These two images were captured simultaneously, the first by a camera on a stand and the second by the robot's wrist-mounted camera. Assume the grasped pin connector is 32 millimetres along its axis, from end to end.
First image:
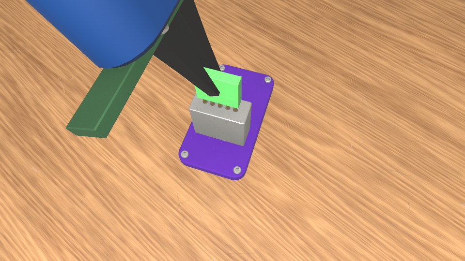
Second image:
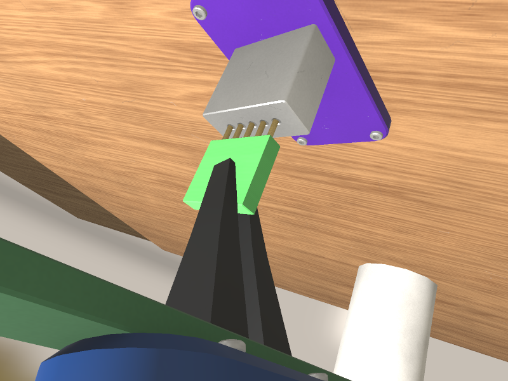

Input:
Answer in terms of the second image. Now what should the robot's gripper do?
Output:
It's lined up and straight, so push it straight in.

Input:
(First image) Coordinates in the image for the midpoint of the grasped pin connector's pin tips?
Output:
[219, 105]

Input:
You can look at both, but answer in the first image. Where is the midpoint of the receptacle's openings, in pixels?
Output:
[220, 105]

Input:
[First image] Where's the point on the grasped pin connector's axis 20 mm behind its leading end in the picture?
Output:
[218, 87]

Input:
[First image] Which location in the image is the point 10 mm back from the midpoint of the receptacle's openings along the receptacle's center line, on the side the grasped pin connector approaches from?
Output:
[219, 96]

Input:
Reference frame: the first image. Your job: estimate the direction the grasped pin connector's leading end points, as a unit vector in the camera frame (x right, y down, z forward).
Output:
[0.02, 0.46, 0.89]

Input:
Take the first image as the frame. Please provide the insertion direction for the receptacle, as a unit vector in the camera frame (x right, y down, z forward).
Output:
[0.02, 0.46, 0.89]

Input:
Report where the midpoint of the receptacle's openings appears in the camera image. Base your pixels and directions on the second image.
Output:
[252, 124]

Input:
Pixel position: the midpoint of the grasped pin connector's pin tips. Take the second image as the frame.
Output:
[252, 124]

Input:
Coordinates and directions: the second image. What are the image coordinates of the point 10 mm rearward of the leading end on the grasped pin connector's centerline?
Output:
[241, 148]

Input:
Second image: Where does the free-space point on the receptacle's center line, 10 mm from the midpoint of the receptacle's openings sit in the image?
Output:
[242, 148]

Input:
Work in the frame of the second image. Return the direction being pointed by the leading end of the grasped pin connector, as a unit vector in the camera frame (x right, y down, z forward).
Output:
[0.34, -0.87, 0.37]

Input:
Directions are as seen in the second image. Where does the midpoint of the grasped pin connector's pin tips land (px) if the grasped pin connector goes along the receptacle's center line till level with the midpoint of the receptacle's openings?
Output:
[252, 123]

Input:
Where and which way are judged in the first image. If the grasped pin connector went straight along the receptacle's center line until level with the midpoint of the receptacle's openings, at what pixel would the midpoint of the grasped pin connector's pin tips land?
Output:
[219, 106]

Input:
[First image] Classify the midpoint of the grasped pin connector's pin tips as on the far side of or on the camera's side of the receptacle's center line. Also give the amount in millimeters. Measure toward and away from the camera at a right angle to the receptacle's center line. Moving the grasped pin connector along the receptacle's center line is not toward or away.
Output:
0.3 mm to the camera's side
